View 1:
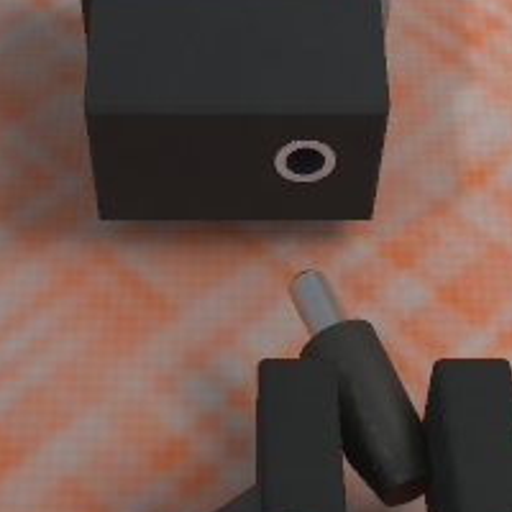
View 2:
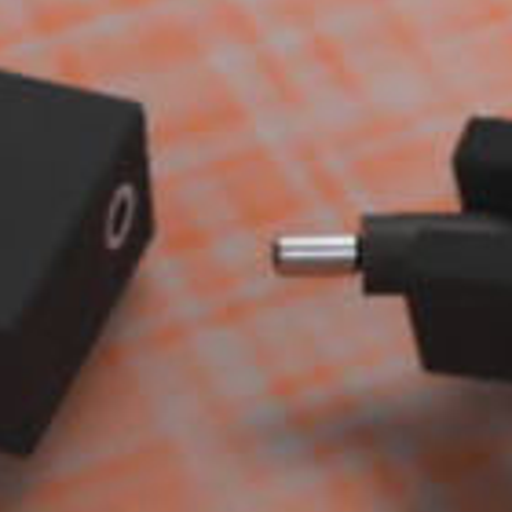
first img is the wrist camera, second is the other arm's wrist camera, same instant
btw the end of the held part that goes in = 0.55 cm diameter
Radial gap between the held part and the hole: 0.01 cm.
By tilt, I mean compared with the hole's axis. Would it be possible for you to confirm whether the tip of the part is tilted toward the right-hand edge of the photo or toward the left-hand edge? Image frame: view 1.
It is tilted toward the left-hand edge.
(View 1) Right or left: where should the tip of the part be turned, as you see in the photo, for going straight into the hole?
right
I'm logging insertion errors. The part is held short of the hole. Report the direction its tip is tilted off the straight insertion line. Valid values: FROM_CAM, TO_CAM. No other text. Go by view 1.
TO_CAM
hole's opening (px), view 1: [305, 161]
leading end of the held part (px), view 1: [305, 279]
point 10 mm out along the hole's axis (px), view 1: [307, 216]
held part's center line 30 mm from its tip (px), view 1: [397, 468]
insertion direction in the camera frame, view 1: [0.00, -0.87, 0.50]
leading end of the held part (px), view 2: [273, 255]
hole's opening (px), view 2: [119, 216]
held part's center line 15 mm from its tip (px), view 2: [393, 254]
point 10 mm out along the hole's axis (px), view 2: [192, 234]
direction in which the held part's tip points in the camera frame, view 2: [-1.00, 0.01, 0.02]
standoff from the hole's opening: 21.1 mm
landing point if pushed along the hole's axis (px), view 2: [117, 217]
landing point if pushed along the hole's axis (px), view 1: [300, 158]
